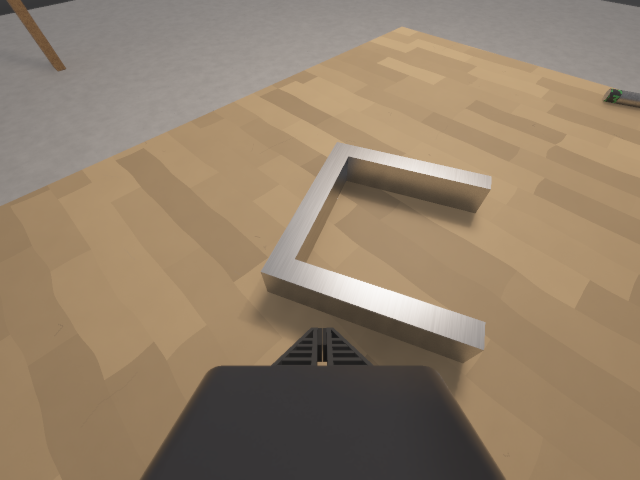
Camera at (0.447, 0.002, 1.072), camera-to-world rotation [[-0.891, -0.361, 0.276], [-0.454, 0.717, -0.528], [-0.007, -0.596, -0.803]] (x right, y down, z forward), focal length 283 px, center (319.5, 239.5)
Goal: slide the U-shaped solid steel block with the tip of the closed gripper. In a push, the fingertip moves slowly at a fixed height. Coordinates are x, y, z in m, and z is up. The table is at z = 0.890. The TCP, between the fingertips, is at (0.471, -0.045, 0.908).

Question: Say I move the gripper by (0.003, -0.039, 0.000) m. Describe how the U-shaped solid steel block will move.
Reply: It slides along with almost no turn.
